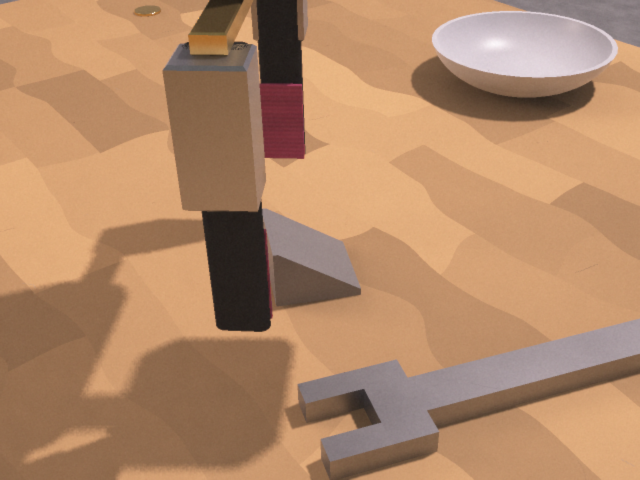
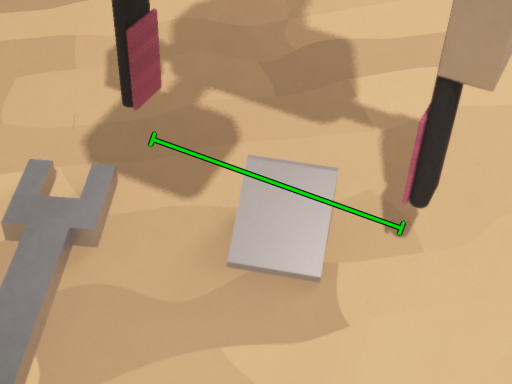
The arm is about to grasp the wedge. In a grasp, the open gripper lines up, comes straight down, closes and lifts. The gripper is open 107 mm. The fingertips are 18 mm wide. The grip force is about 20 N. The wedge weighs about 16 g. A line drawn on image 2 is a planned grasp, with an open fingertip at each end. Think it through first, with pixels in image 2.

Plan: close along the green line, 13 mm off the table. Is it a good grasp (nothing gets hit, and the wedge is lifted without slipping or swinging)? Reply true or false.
Open fingertips: (152, 139) and (401, 228)
Way in: clear.
The fingers overlap it by 12 mm from their tips.
Width at the pads: 37 mm
Once gripped, the pads press on it about 10° from head-on.
Weight: about 16 g
Center of mass: (284, 215), 10 mm horizontally from the middle of where it's gripped
The pads can hold that.
Answer: true
